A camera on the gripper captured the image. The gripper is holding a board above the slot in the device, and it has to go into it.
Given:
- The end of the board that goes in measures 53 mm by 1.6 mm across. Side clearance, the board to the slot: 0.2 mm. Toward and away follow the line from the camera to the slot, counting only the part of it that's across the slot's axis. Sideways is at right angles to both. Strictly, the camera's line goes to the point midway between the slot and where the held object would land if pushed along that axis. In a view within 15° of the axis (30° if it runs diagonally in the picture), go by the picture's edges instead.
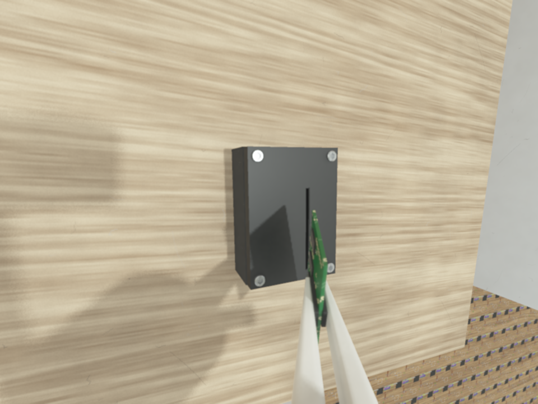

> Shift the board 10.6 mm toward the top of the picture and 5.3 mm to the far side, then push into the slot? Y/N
No. Tilt the board's rear end 29° toward the top of the picture and 12° to the far side, pivoting on its leading end. Twist it 3° clockwise, as seen from its rear end. Then make that move, and push it straight in.

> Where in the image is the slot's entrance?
(307, 229)

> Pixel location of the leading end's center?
(310, 250)

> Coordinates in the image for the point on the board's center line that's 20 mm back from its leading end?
(314, 275)

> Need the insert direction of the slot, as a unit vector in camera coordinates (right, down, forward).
[-0.38, -0.11, 0.92]

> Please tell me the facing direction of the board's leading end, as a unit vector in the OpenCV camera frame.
[0.04, -0.44, 0.89]

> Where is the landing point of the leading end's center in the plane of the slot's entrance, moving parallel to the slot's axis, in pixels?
(294, 241)

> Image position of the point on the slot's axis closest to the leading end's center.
(325, 237)
